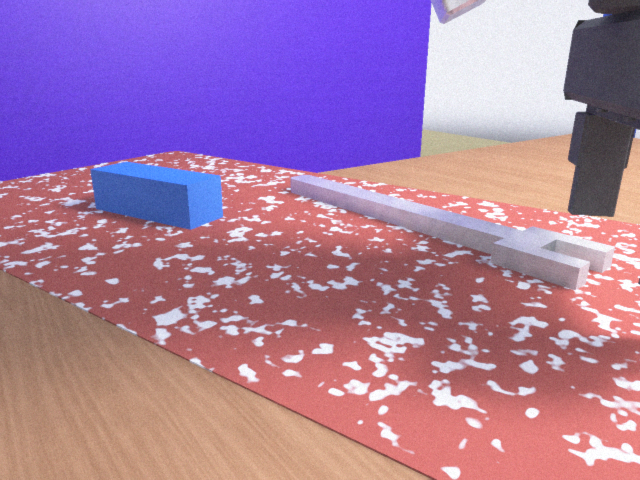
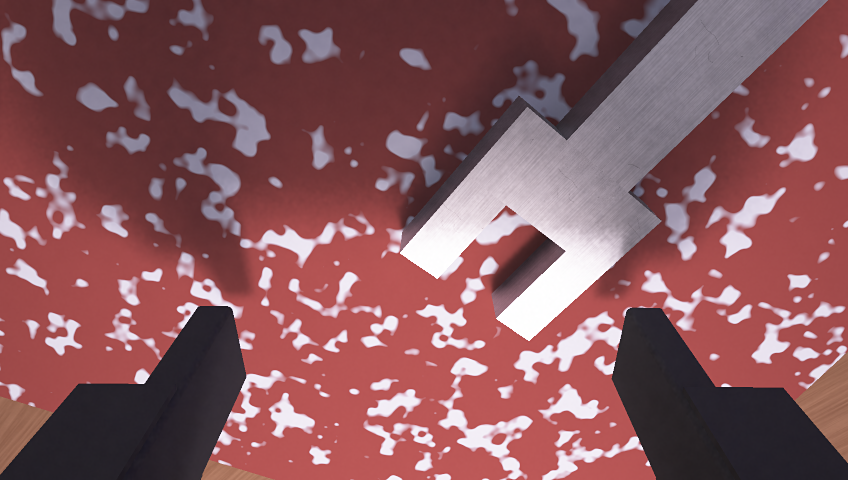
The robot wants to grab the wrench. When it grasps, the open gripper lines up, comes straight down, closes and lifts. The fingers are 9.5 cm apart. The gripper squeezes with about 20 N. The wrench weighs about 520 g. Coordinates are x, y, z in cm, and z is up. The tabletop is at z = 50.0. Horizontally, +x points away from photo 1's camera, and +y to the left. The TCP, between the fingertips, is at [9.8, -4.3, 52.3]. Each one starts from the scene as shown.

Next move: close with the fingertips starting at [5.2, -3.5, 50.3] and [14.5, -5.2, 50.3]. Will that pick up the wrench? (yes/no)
no

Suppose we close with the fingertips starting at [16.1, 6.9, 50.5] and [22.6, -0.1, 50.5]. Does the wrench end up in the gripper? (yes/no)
yes

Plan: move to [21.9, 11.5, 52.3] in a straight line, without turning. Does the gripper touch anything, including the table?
No.
